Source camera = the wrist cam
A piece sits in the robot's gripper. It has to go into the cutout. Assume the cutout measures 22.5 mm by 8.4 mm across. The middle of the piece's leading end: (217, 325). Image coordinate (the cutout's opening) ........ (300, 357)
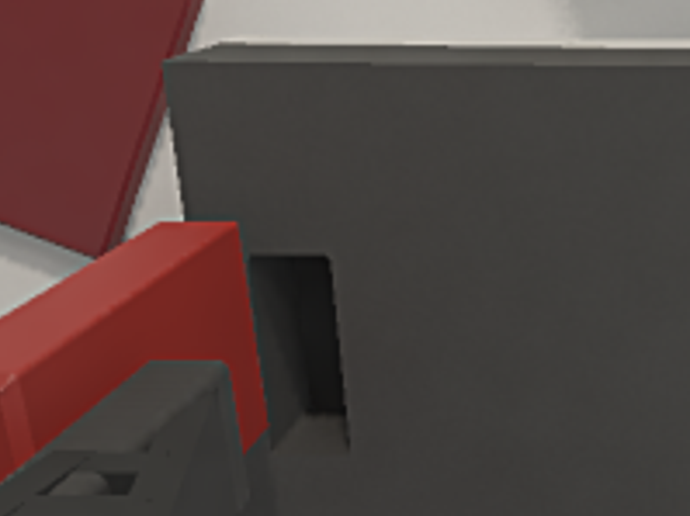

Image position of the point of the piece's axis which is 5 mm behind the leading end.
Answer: (195, 344)
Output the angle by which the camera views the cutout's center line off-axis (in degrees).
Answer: 29°
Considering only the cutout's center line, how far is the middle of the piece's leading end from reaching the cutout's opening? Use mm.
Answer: 5.1 mm
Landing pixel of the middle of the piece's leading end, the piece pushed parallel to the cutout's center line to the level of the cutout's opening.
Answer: (238, 308)
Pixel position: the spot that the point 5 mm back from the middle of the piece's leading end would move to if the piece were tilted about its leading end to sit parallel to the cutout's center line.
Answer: (196, 343)
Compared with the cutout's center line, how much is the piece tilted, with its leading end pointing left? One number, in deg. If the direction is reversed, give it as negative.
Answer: -1
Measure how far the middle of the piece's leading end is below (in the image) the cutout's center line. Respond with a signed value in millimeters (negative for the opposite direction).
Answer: -5.5
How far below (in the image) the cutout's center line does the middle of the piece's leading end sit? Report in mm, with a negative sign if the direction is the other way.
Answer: -5.5
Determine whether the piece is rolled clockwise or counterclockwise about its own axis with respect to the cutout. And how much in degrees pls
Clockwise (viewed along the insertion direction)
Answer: Counterclockwise, 1°
